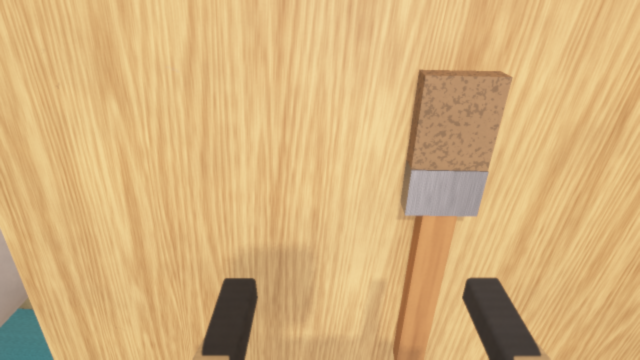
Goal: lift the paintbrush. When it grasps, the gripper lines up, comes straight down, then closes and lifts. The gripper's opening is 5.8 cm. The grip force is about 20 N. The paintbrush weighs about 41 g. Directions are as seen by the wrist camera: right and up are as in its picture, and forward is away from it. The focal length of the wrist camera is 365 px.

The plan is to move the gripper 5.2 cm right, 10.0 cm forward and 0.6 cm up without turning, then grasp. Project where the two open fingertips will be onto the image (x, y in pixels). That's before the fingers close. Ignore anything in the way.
(382, 224) and (487, 224)

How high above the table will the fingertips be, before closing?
0.4 cm

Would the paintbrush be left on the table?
No

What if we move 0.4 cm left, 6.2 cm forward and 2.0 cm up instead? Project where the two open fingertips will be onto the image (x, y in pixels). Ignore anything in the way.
(271, 203) and (400, 203)

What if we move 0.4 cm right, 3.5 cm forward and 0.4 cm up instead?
(282, 249) and (436, 249)

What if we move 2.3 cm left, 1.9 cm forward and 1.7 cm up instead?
(199, 220) and (372, 220)
